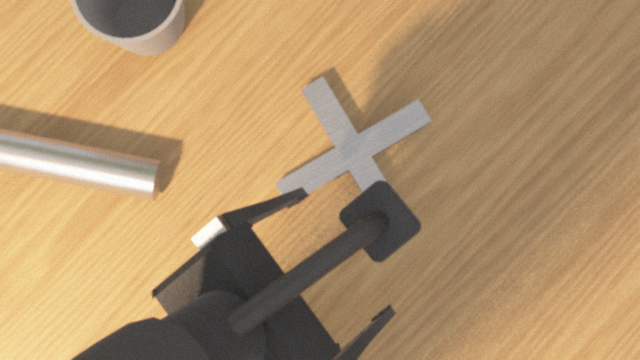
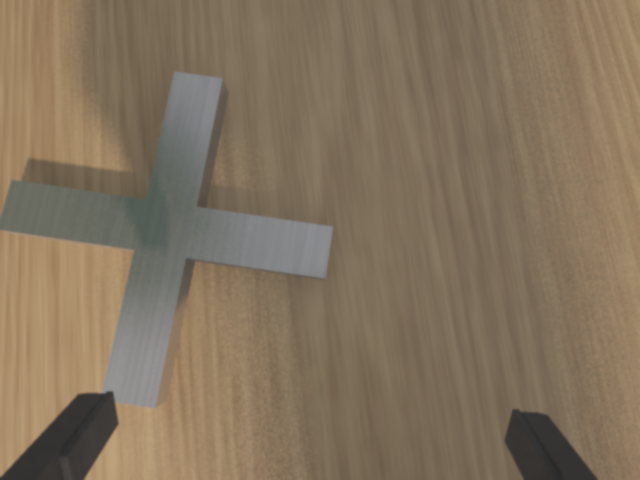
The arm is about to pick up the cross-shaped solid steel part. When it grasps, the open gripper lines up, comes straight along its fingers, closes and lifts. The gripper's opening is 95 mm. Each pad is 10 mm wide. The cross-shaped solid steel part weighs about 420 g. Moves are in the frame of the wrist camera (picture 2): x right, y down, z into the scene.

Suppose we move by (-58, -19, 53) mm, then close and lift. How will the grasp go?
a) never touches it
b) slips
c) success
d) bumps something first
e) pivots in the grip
c

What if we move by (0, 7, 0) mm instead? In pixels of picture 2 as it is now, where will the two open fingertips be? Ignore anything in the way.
(117, 436) and (507, 454)

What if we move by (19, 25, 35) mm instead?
(229, 436) and (515, 449)

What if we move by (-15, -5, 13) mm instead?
(86, 368) and (430, 383)

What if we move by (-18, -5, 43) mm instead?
(128, 341) and (398, 353)
